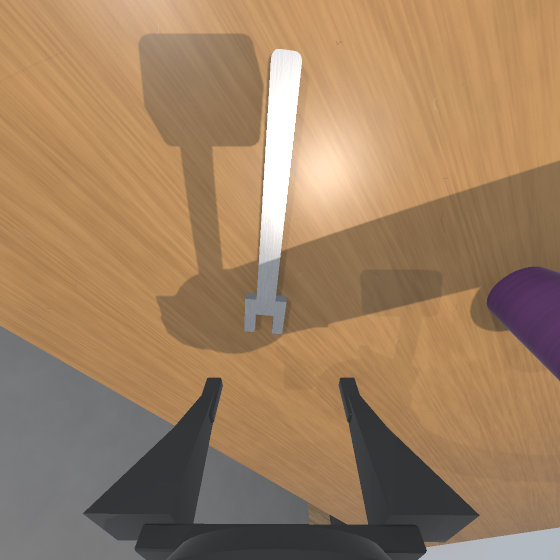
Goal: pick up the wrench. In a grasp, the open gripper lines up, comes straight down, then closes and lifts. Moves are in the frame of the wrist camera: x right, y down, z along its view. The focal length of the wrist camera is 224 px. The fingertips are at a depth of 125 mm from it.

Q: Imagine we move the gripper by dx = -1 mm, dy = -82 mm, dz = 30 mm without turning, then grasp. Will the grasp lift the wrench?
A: Yes
